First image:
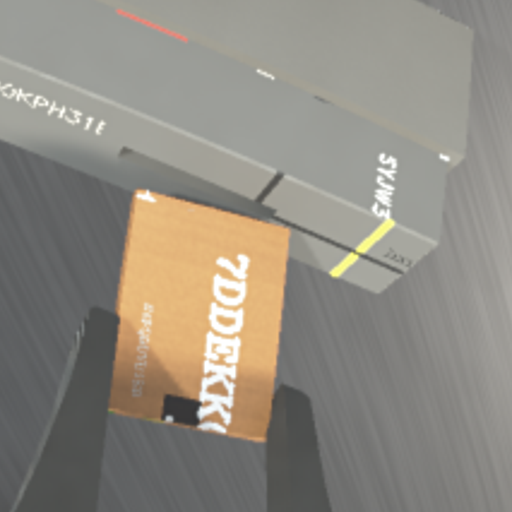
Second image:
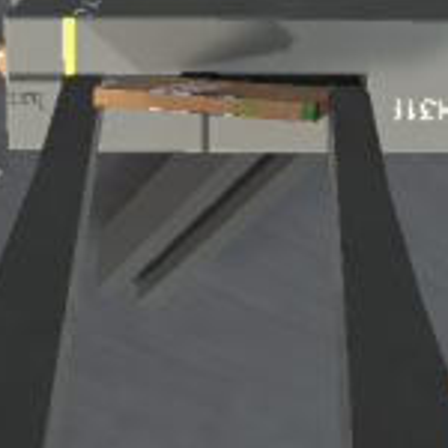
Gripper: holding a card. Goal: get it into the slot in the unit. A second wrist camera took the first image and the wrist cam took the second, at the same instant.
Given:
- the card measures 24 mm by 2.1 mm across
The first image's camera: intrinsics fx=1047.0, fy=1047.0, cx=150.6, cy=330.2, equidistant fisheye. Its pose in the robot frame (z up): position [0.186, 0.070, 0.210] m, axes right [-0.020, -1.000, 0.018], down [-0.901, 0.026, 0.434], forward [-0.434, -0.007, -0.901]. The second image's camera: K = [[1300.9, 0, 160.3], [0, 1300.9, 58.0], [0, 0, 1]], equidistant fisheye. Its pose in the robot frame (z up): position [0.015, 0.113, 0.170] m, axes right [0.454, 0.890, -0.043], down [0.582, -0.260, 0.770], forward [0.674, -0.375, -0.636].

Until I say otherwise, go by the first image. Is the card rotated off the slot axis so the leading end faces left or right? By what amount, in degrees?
left, 7 deg
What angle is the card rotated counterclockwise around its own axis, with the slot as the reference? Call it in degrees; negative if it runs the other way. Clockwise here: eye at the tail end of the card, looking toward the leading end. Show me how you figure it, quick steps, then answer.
Across its leading end, its midline runs from [135, 190] to [286, 230]
Matched to the slot, that would run from [134, 191] to [288, 229]
So it's rolled about 2° clockwise
Final answer: -2
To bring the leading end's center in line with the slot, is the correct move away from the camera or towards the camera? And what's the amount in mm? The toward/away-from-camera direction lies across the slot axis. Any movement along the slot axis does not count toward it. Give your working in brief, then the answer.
The first image: leading end at [213, 210], slot at [198, 183]
The second image: leading end at [250, 90], slot at [274, 83]
Let g be the gap along the axis, d the offset away from the first image's camera, and s the offset to the right in the first image
s ≈ 3.1 mm
In the first image it looks 3.2 mm out along the axis: 0.81 g + 0.59 d - 0.01 s = 3.2
In the second image it looks 0.6 mm out along the axis: 0.23 g - 0.97 d + 0.11 s = 0.6
Solving: g = 3.6 mm, d = 0.6 mm
Final answer: towards, 0.6 mm
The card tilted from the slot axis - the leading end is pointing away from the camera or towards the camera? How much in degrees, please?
towards, 13 deg
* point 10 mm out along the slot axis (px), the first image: [183, 238]
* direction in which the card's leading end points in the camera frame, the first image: [0.13, -0.96, 0.26]
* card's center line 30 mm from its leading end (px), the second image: [205, 103]
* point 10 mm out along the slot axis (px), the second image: [276, 101]
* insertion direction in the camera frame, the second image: [0.06, -0.21, 0.98]
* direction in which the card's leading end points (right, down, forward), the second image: [0.23, -0.02, 0.97]
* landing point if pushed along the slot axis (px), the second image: [250, 84]
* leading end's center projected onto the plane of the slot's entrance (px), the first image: [218, 190]
